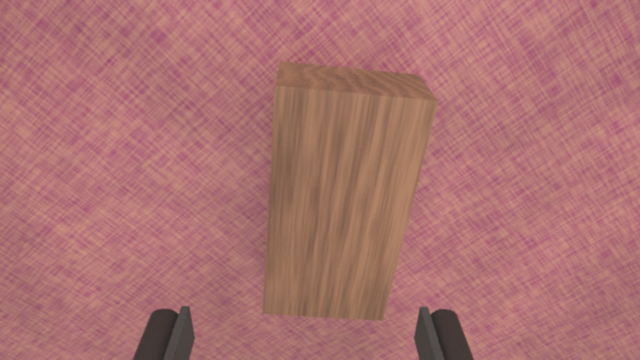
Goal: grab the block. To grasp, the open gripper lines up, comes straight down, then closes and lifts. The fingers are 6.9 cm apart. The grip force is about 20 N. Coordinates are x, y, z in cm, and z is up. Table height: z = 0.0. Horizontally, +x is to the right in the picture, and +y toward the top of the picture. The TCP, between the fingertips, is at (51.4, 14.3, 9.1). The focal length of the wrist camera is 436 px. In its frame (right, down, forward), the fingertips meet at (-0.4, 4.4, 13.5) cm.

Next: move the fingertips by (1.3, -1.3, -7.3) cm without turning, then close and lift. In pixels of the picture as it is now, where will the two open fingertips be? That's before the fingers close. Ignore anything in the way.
(261, 217) and (408, 219)

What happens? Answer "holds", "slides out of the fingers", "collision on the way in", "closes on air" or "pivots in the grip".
holds

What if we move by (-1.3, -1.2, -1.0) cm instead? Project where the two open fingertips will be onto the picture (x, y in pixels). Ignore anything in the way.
(166, 324) and (369, 325)

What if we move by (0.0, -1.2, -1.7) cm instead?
(208, 306) and (402, 307)

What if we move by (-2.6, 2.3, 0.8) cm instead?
(71, 285) and (333, 286)

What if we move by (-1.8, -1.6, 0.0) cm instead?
(144, 357) and (356, 356)

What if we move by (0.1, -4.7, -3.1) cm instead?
(228, 341) and (390, 341)

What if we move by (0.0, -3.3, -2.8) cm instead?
(220, 325) and (392, 326)
